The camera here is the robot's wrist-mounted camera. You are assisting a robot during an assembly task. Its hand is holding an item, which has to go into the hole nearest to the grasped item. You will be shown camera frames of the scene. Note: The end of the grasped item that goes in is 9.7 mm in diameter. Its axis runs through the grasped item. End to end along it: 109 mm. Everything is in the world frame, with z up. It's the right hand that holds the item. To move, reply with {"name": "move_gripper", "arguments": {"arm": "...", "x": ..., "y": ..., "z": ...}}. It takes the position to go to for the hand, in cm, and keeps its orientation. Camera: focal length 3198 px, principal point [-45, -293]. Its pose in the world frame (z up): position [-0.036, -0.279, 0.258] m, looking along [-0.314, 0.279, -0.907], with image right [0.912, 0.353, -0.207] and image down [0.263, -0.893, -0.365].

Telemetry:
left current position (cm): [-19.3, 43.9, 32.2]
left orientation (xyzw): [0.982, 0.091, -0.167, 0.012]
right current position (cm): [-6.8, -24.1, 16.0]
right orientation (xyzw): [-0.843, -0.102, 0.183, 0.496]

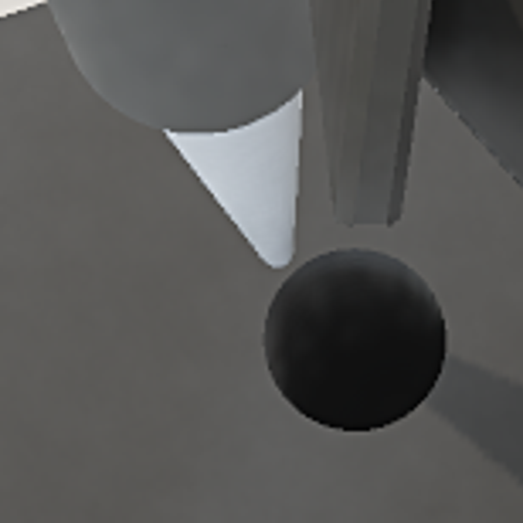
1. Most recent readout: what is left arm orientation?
[0.982, 0.091, -0.167, 0.012]

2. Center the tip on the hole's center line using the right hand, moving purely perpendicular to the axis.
{"name": "move_gripper", "arguments": {"arm": "right", "x": -6.4, "y": -24.3, "z": 16.0}}
